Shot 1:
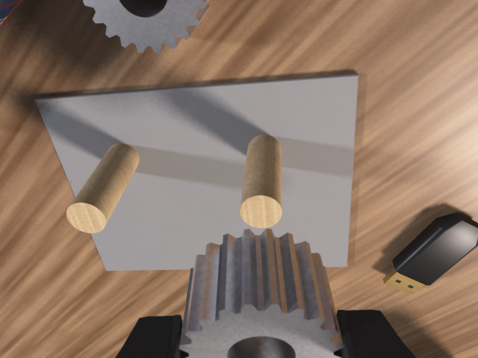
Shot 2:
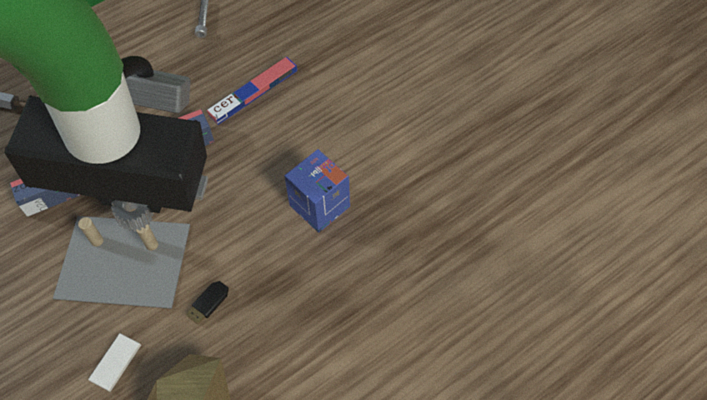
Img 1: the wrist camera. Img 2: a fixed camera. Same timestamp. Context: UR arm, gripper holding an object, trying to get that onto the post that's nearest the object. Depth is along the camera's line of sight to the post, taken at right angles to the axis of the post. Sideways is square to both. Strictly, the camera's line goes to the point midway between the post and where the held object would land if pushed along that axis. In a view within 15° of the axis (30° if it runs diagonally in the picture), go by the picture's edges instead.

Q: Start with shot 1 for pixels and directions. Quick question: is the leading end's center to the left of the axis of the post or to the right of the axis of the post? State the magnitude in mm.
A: 0.1 mm right
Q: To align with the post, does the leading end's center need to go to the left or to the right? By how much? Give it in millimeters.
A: 0.1 mm left
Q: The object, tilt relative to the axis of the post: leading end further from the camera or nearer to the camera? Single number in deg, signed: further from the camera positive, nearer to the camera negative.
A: 0
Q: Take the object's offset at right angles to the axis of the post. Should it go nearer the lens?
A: Yes
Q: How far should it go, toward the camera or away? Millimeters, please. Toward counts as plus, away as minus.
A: +0.8 mm
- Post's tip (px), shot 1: (260, 212)
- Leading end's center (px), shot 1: (257, 279)
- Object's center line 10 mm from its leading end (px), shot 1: (259, 316)
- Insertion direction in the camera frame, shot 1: [0.08, -0.56, 0.82]
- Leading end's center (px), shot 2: (134, 215)
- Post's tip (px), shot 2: (142, 227)
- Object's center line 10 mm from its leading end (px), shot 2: (132, 209)
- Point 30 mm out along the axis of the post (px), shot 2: (133, 210)
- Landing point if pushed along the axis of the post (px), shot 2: (142, 228)
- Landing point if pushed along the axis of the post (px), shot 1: (261, 214)
